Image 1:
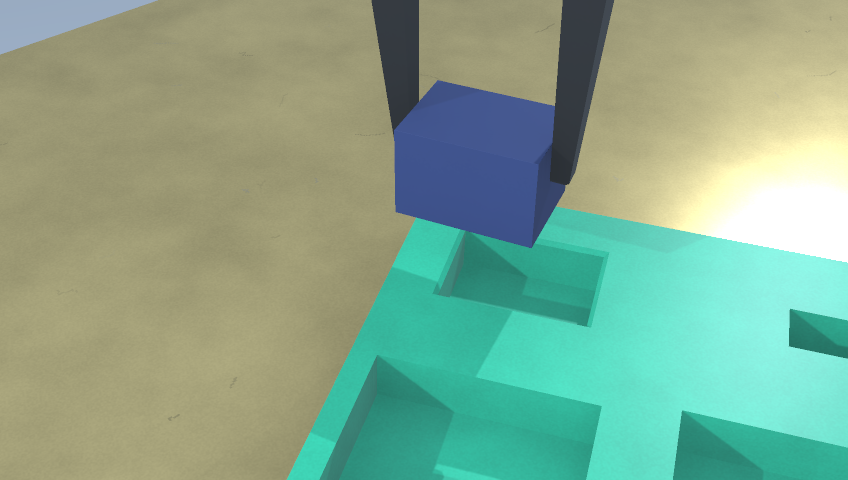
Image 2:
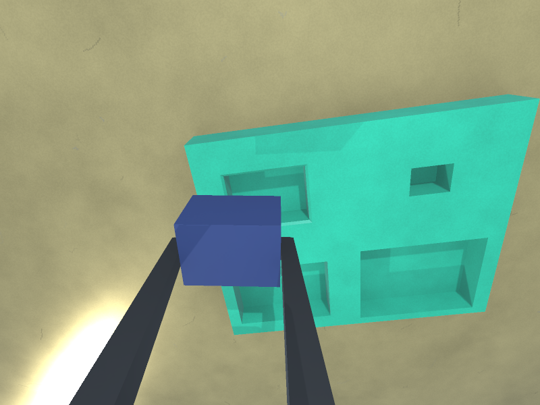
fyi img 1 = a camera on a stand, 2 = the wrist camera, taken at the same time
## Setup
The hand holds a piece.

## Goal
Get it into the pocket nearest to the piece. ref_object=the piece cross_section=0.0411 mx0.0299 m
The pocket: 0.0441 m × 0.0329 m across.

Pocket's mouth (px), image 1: (523, 272)
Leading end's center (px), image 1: (481, 201)
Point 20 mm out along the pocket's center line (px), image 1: (529, 219)
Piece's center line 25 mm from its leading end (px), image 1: (484, 127)
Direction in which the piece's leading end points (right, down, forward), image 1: [0.00, 0.79, 0.61]
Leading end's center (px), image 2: (238, 223)
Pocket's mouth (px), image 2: (267, 199)
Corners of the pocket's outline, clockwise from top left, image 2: (223, 177), (305, 166), (309, 220), (234, 229)
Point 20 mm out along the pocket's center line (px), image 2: (267, 217)
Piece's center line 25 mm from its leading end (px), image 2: (230, 253)
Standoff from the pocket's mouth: 23.1 mm
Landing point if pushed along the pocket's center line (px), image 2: (242, 202)
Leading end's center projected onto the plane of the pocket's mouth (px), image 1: (476, 262)
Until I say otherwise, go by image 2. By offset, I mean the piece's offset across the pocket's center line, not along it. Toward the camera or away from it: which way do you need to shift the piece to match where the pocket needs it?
Toward
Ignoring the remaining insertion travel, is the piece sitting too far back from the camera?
Yes.
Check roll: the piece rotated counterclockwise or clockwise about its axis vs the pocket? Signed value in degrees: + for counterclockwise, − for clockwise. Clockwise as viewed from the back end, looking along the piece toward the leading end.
-8
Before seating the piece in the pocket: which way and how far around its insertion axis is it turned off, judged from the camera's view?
clockwise 8°
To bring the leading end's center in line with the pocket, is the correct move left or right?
Right
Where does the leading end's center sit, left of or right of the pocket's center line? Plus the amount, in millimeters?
Left, 14.1 mm
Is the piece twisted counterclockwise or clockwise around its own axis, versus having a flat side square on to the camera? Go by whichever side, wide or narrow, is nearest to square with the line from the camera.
Counterclockwise
